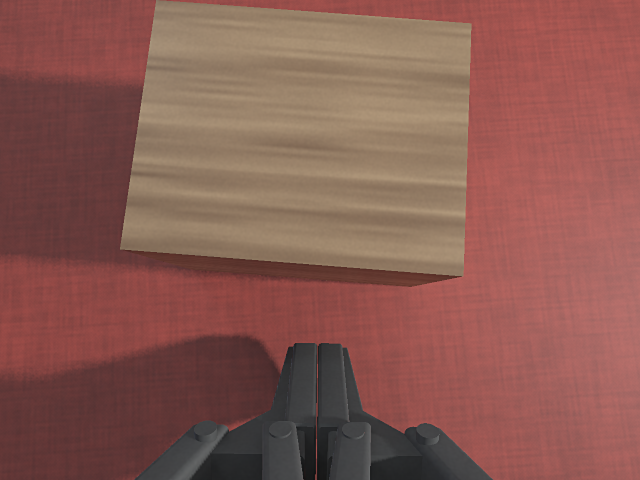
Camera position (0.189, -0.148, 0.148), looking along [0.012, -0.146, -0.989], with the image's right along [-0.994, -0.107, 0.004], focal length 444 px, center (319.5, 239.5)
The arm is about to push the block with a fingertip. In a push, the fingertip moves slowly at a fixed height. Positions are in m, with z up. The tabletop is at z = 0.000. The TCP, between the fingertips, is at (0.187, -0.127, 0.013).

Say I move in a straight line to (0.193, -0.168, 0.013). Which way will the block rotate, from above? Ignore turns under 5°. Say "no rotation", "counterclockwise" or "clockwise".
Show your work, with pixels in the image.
The push goes from (317, 378) to (311, 236).
In the image, it goes mostly up.
The center of mass is at (306, 168). Projected to the push's height, it's at (307, 182).
The push's line passes through the center of mass.
Pushing up, through the center of mass, slides it with almost no turn.
Answer: no rotation
